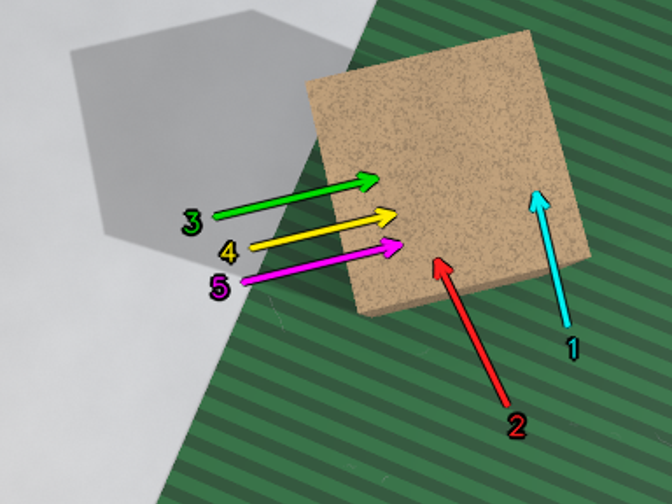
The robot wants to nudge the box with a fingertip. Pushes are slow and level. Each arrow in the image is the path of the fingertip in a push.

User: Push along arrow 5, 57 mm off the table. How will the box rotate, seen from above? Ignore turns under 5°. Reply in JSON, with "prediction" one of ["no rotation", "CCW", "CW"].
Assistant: {"prediction": "CCW"}
